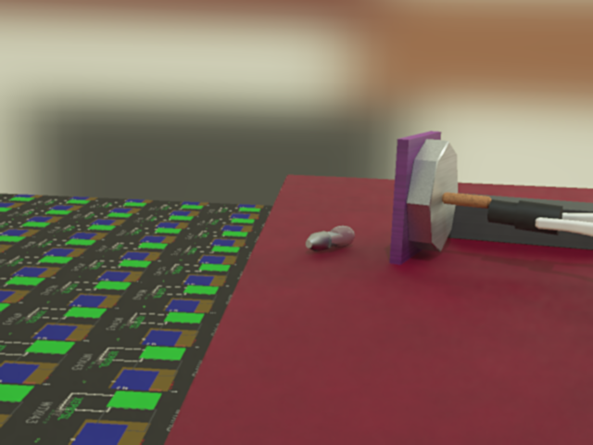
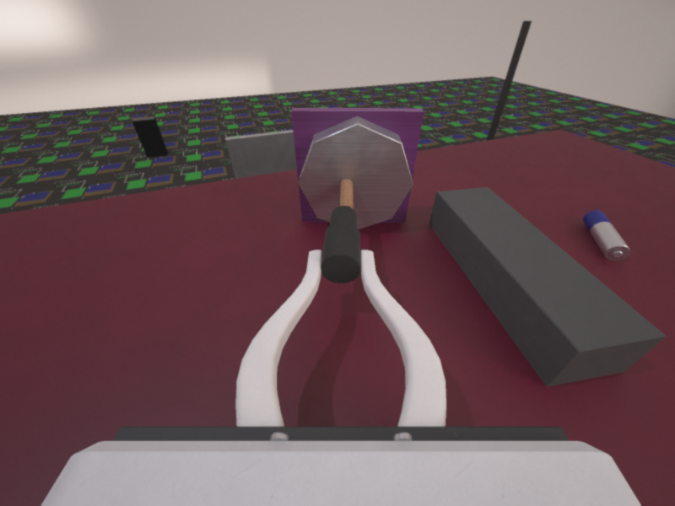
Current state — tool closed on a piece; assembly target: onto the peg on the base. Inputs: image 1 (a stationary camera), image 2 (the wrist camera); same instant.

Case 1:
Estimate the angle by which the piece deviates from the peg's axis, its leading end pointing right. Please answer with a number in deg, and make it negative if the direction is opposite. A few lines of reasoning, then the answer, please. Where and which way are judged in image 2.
Leading end at [343, 216]
30 mm back along its center line: [341, 246]
If it were straight, that would be at [343, 245]
The difference has a component of 1.4 px left
At about 1.76 px/mm, that's 1.4 / 1.76 = 0.8 mm
Its back end leans asin(0.8 / 30) = 2° that way, so its leading end points right
Answer: +2
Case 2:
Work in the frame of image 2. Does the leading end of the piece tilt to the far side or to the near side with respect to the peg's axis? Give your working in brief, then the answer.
Leading end at [343, 216]
30 mm back along its center line: [341, 246]
If it were straight, that would be at [343, 245]
The difference has a component of 1.2 px to the far side
At about 1.38 px/mm, that's 1.2 / 1.38 = 0.9 mm
Its back end leans asin(0.9 / 30) = 2° that way, so its leading end points to the near side
Answer: Near side
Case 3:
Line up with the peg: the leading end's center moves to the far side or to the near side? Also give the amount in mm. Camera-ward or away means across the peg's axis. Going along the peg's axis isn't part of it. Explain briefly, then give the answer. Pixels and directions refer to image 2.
Image 2: leading end at [343, 216], peg at [346, 208]
Image 1: leading end at [490, 210], peg at [490, 202]
Let g be the gap along the axis, d the offset away from image 2's camera, and s the offset to the right in image 2
s ≈ -1.7 mm
In image 2 it looks 4.9 mm out along the axis: 0.52 g + 0.86 d + 0.01 s = 4.9
In image 1 it looks 0.3 mm out along the axis: 0.98 g + 0.03 d + 0.17 s = 0.3
Solving: g = 0.4 mm, d = 5.5 mm
Answer: 5.5 mm to the near side
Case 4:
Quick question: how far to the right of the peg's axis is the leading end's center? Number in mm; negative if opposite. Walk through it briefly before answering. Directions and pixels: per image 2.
Leading end at [343, 216], peg at [346, 208]
Gap along the axis ≈ 0.5 mm
Pushed straight on, it lands at [343, 216]
Its miss has a component of 2.6 px left
Scale that way ≈ 1.56 px/mm
Offset = 2.6 / 1.56 = 1.7 mm
Answer: -1.7
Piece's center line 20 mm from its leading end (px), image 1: [518, 214]
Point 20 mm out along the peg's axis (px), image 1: [518, 205]
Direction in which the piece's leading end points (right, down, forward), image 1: [-0.90, -0.15, 0.42]
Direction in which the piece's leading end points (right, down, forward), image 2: [0.04, -0.66, 0.75]
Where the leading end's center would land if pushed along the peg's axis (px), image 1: [489, 210]
